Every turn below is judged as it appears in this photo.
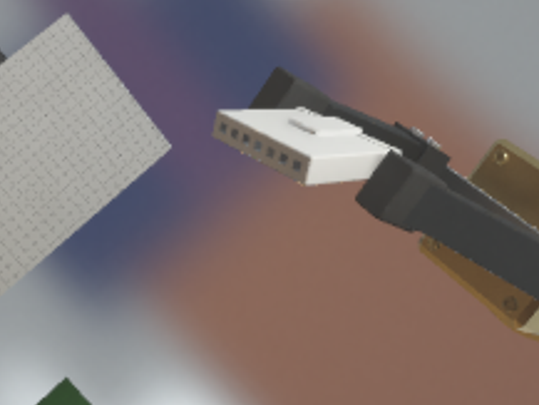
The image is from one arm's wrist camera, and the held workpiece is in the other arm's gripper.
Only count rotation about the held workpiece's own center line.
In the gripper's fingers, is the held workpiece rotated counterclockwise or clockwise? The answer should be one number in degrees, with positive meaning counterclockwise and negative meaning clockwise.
11

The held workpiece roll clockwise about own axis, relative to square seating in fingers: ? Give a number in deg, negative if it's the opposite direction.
-11
